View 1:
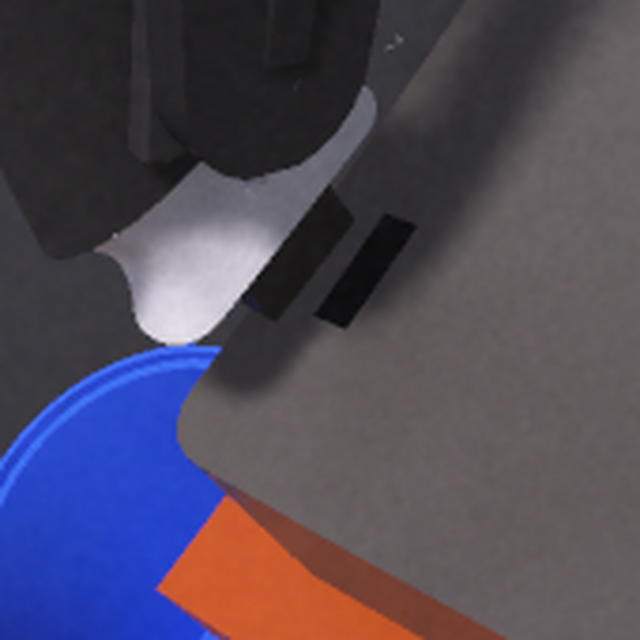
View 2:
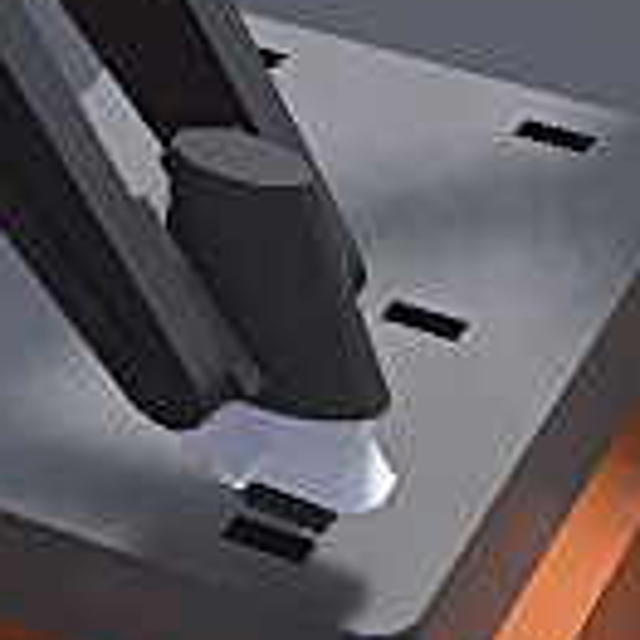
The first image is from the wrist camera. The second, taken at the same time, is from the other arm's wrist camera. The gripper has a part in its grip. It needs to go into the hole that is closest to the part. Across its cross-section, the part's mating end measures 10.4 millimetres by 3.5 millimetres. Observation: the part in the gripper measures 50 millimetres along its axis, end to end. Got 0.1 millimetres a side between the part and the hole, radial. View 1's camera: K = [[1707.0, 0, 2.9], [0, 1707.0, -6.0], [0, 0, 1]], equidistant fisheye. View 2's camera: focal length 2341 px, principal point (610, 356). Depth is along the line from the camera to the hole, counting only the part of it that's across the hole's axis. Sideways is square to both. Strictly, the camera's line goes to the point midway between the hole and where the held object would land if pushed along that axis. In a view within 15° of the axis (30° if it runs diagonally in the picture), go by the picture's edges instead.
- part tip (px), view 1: (301, 264)
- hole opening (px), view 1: (365, 270)
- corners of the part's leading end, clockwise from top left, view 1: (324, 209), (353, 223), (277, 321), (248, 305)
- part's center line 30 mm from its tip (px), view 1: (117, 29)
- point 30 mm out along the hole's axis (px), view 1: (191, 44)
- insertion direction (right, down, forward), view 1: [0.55, 0.63, 0.55]
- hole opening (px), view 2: (269, 539)
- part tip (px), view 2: (292, 510)
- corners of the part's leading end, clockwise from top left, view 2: (263, 486), (338, 515), (322, 535), (246, 505)
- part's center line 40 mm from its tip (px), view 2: (253, 233)
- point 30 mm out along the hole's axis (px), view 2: (234, 351)
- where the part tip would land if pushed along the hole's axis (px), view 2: (299, 550)
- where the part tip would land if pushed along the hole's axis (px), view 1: (337, 308)
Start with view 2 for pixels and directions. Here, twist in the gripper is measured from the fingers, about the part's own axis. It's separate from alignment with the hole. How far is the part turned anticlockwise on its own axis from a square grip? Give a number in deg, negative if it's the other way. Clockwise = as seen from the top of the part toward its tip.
9
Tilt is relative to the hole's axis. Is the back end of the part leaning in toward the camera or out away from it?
away
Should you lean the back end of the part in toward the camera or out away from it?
toward
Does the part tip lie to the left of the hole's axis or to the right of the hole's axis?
right
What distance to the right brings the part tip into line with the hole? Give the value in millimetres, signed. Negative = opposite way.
-3.1
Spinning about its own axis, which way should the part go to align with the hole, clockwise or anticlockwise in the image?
It should go anticlockwise.
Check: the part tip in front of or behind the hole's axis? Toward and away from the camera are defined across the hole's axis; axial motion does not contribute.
in front
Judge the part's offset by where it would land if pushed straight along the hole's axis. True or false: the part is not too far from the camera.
True
